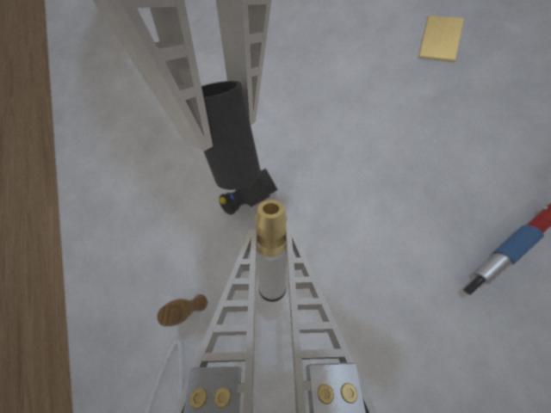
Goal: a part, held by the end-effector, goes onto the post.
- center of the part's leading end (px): (238, 176)
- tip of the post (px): (270, 208)
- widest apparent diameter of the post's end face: 26 px
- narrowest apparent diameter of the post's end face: 18 px
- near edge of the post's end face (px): (272, 217)
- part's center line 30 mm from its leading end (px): (216, 104)
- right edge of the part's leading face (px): (261, 171)
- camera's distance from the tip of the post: 11.1 cm
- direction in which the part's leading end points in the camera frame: [0.14, 0.74, 0.66]
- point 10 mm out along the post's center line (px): (270, 192)
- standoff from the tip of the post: 20 mm
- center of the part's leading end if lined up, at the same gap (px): (270, 175)
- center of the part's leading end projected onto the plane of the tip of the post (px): (242, 209)
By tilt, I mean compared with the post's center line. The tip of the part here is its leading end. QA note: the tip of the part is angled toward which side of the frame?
Right
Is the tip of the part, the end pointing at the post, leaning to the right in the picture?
Yes
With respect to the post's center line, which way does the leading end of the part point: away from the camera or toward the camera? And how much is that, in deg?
toward, 2 degrees
